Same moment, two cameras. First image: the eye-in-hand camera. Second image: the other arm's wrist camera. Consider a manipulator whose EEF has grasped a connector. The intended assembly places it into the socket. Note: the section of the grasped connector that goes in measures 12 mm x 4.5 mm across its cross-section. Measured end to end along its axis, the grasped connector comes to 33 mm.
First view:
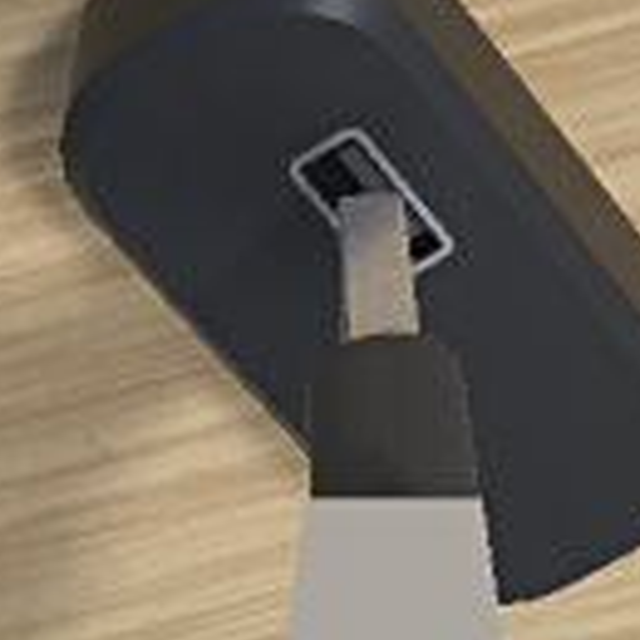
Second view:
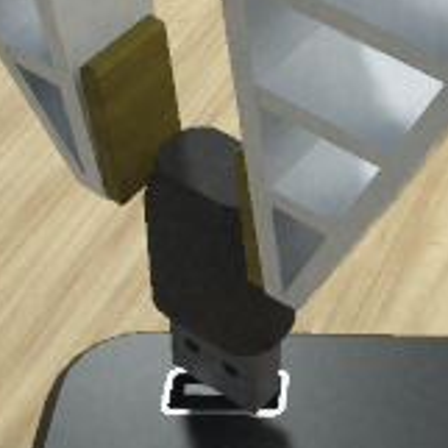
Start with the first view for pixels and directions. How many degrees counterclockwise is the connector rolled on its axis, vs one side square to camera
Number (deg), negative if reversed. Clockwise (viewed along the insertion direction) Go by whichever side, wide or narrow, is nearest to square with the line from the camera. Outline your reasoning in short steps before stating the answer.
Across its tip, its midline runs from [338, 261] to [401, 256]
Square to the camera, that would run from [338, 262] to [401, 254]
So it's rolled about 4° clockwise
Answer: -4
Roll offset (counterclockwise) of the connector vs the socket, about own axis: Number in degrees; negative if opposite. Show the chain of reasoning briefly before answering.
Across its tip, its midline runs from [338, 261] to [401, 256]
Matched to the socket, that would run from [343, 274] to [396, 243]
So it's rolled about 33° clockwise
Answer: -33
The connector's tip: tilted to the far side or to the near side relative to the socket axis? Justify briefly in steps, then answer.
Tip at [370, 258]
10 mm back along its center line: [382, 391]
If it were straight, that would be at [378, 386]
The difference has a component of 5.5 px to the far side
At about 12.11 px/mm, that's 5.5 / 12.11 = 0.5 mm
Its back end leans asin(0.5 / 10) = 3° that way, so its tip points to the near side
Answer: near side
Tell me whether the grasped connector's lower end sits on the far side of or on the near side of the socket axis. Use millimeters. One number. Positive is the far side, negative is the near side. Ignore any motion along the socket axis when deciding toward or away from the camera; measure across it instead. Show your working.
The first view: tip at [370, 258], socket at [372, 207]
The second view: tip at [226, 376], socket at [225, 392]
Let g be the gap along the axis, d the offset away from the first view's camera, and s the offset to the right in the first view
s ≈ -0.4 mm
In the first view it looks 3.1 mm out along the axis: 0.7 g + 0.72 d = 3.1
In the second view it looks 1.7 mm out along the axis: 0.6 g - 0.54 d + 0.58 s = 1.7
Solving: g = 3.8 mm, d = 0.6 mm
Answer: 0.6
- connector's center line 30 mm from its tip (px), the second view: [220, 187]
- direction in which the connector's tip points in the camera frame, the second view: [-0.12, 0.77, 0.63]
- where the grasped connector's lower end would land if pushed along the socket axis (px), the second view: [228, 397]
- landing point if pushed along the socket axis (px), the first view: [367, 216]
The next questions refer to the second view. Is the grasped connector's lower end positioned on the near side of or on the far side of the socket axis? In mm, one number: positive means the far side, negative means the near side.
-0.8
